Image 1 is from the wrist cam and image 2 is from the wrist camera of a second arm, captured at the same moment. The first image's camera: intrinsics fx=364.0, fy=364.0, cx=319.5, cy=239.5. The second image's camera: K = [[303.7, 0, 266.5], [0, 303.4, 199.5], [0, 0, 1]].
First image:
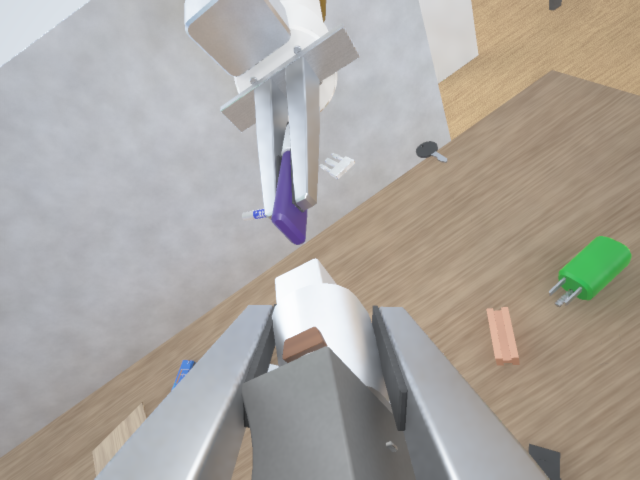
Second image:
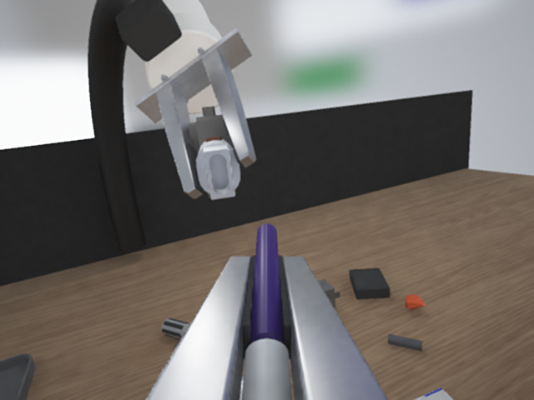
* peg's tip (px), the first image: [288, 232]
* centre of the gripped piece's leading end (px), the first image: [317, 295]
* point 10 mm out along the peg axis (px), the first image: [286, 249]
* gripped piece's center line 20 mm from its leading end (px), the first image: [330, 356]
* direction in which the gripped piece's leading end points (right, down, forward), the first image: [-0.15, -0.62, 0.77]
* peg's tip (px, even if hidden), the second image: [267, 245]
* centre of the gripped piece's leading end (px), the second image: [219, 175]
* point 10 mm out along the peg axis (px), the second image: [267, 233]
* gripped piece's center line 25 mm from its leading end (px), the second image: [217, 163]
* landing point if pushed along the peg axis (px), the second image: [199, 216]
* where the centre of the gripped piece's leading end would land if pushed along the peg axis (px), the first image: [321, 188]

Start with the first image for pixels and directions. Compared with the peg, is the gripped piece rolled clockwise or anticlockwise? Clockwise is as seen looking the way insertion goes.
clockwise

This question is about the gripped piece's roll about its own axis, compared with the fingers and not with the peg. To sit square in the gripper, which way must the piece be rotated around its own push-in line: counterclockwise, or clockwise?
It must be rotated clockwise, by 28 degrees.

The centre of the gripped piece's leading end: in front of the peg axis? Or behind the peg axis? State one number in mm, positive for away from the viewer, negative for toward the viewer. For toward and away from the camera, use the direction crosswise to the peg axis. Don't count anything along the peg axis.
-25

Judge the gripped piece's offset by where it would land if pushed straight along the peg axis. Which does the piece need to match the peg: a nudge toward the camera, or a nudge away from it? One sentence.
It needs a nudge away from the camera.

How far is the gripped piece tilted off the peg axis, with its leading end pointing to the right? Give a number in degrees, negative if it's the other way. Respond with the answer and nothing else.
-9

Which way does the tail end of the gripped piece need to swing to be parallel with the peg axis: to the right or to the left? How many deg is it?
left, 9 degrees

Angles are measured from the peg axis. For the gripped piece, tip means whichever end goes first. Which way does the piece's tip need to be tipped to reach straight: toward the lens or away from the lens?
Toward the lens, by 7°.
